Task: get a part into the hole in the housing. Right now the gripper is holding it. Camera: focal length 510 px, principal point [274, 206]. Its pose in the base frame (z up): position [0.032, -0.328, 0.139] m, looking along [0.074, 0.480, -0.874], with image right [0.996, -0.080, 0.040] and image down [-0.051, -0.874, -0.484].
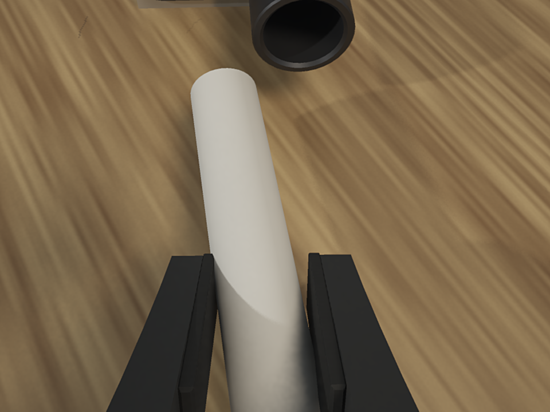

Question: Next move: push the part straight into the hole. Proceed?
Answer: Not yet. Swing the part's rear end 6° to the left and 2° further from the camera, pivoting on its leading end. Move the part 20.3 mm to the right and 8.1 mm nearer to the camera. Then push it straight in.
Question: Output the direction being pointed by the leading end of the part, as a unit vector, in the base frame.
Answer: [-0.10, 0.99, -0.04]
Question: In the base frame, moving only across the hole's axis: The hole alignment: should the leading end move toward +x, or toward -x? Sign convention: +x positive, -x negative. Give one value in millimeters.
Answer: 19.5
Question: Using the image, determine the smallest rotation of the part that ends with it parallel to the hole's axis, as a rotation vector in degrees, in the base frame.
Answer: [3, 0, -6]
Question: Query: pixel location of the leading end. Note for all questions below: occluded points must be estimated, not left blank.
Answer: [223, 93]
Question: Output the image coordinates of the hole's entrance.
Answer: [303, 36]
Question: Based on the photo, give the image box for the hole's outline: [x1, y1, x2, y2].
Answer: [263, 2, 344, 65]
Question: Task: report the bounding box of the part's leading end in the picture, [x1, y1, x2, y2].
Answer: [190, 68, 256, 115]
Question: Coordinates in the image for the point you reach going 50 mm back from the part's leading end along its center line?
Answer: [256, 282]
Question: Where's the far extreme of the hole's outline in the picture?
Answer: [303, 65]
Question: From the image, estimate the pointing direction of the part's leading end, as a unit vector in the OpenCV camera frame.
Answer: [-0.18, -0.84, 0.51]
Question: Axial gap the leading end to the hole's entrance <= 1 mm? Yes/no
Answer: No
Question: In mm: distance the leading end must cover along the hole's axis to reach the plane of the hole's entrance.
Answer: 8.0 mm
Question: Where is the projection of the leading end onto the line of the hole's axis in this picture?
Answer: [307, 61]
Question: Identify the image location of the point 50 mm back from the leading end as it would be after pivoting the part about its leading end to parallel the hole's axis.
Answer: [231, 289]
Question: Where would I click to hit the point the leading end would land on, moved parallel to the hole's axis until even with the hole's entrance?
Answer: [222, 68]
